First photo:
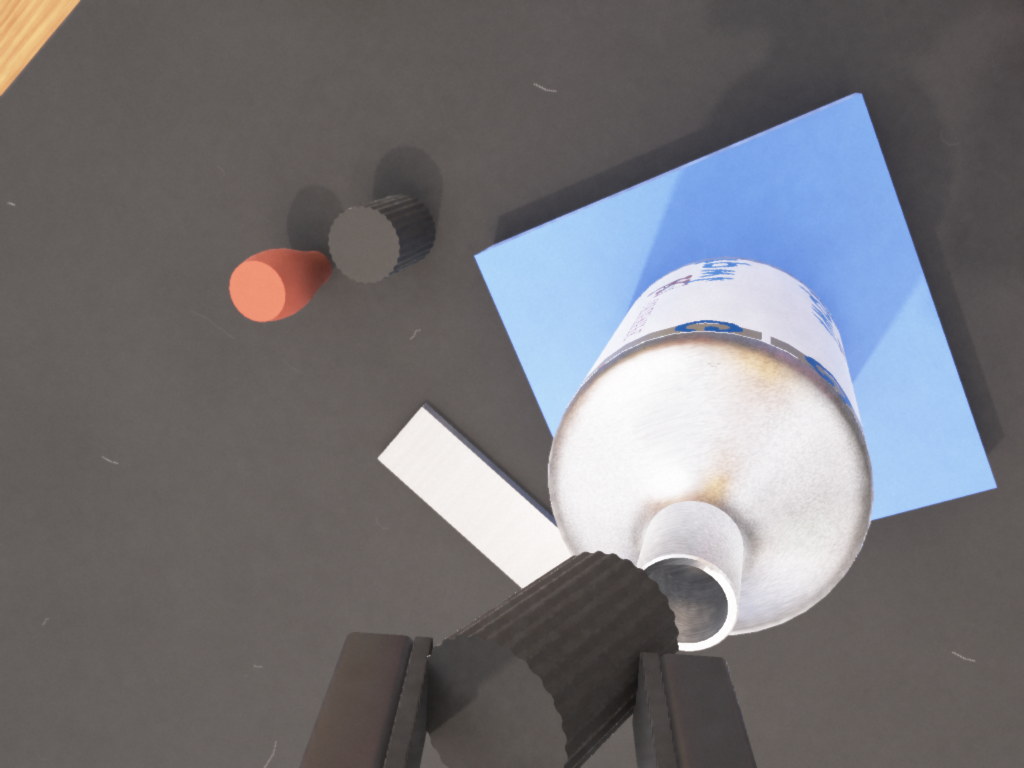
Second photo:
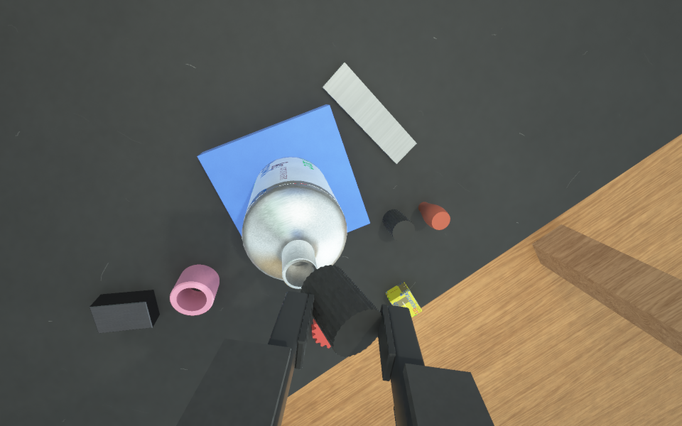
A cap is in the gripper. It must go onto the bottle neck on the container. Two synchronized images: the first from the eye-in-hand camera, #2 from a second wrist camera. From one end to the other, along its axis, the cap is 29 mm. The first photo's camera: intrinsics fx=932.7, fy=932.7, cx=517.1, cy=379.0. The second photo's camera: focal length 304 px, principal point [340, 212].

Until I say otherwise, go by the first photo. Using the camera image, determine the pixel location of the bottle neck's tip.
[682, 604]

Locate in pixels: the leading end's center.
[609, 623]

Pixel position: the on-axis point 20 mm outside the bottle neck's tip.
[667, 686]

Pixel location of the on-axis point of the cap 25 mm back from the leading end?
[507, 707]

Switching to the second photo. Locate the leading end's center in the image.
[323, 285]

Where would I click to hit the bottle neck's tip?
[300, 274]

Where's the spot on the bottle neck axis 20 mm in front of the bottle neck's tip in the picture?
[303, 302]

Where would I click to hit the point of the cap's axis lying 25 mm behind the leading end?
[353, 326]

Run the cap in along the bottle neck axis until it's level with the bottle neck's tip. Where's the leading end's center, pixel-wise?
[321, 274]

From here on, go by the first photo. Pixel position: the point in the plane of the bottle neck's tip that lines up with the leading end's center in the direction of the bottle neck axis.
[619, 592]

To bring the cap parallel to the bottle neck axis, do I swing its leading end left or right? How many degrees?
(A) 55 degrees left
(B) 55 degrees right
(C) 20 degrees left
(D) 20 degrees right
C

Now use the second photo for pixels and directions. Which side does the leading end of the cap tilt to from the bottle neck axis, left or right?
Left

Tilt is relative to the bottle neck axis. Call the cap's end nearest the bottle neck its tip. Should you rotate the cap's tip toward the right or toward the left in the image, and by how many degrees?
Toward the right, 18°
